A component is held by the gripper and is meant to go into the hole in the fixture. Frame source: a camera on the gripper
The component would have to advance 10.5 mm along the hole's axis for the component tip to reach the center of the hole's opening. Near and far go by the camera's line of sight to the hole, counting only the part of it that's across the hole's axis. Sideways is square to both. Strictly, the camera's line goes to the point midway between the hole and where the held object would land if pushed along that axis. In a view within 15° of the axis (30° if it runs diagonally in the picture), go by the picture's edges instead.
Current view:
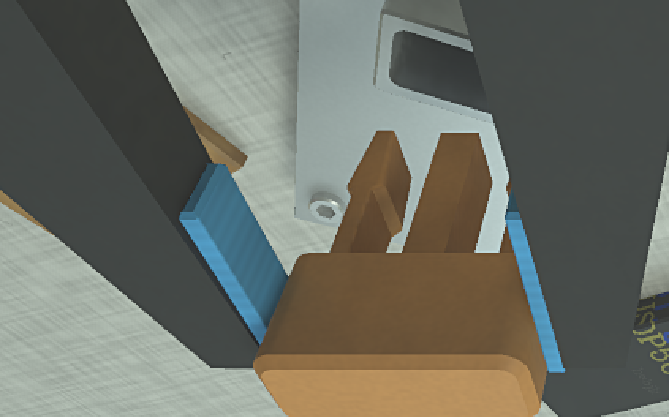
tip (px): (468, 155)
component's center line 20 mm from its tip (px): (432, 279)
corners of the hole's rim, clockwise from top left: (394, 26), (585, 87), (570, 138), (387, 83)
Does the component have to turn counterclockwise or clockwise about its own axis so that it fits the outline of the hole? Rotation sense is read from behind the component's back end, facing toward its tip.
clockwise
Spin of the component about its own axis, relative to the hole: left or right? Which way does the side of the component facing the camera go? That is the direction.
left
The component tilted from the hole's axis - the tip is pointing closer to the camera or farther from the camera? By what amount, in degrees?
0°
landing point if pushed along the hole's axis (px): (484, 100)
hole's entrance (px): (487, 85)
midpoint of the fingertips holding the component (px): (429, 347)
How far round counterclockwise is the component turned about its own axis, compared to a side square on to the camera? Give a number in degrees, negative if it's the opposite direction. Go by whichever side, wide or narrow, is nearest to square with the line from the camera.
25
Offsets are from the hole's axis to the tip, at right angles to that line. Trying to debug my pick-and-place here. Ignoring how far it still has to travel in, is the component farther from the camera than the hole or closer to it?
Farther
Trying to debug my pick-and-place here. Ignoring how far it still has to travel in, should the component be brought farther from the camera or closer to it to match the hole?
Closer
